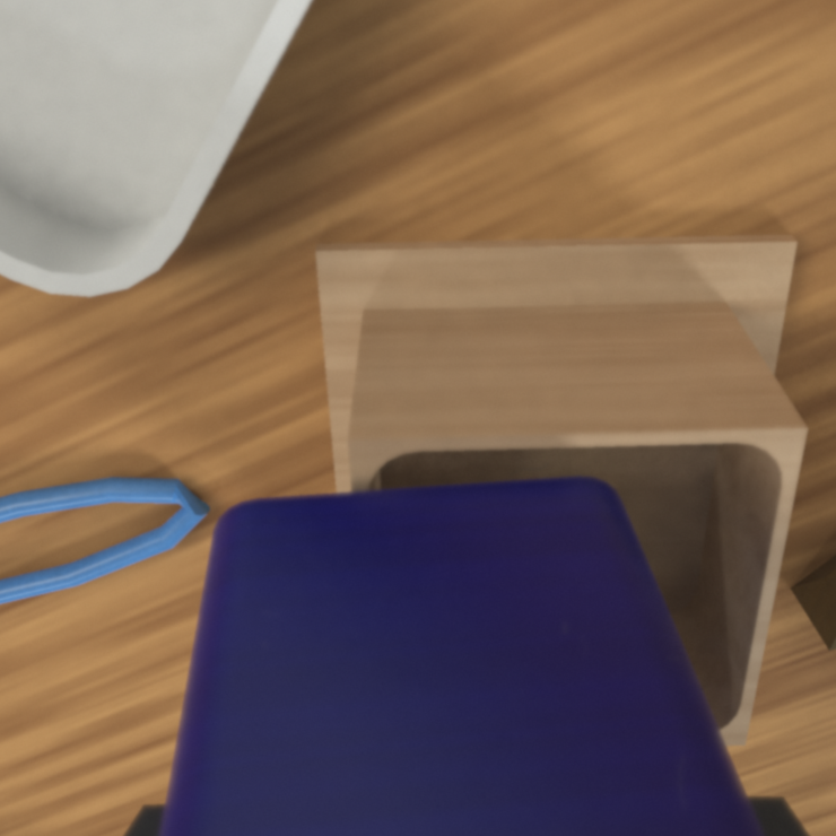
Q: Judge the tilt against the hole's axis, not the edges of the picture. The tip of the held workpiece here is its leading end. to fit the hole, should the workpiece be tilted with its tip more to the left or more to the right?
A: right
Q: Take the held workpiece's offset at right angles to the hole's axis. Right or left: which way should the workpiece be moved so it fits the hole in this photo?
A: right
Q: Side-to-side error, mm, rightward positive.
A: -16 mm
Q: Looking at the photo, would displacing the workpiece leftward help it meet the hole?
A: No
